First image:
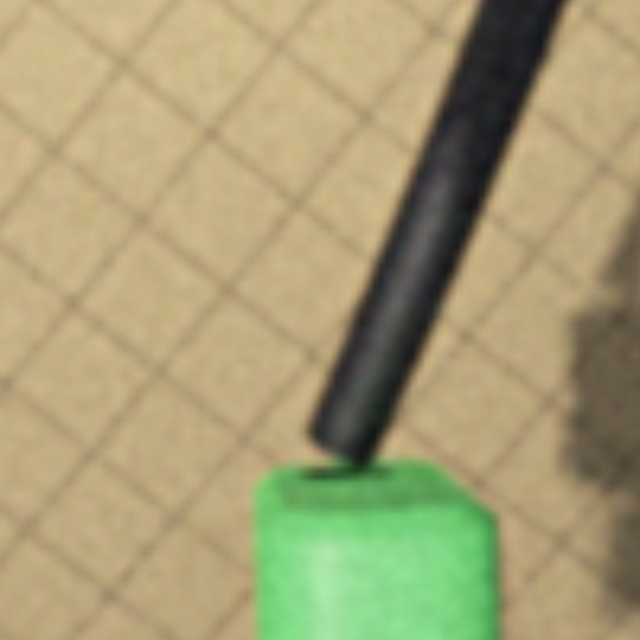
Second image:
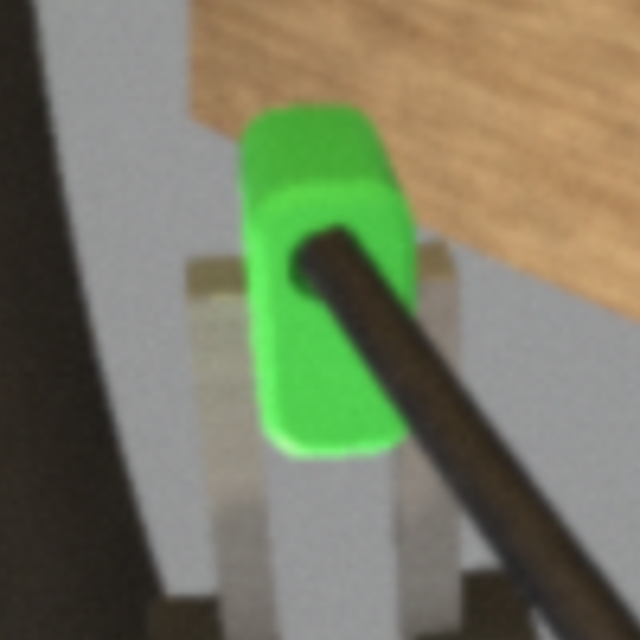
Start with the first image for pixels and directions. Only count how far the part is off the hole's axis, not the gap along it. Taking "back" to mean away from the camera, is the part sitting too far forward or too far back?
too far back

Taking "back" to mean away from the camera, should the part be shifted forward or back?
forward

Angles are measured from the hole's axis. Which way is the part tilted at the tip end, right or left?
Left

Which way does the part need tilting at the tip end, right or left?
Right

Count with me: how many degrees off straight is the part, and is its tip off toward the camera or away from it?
23 degrees, away from the camera.

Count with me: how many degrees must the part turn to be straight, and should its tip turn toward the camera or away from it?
23 degrees, toward the camera.
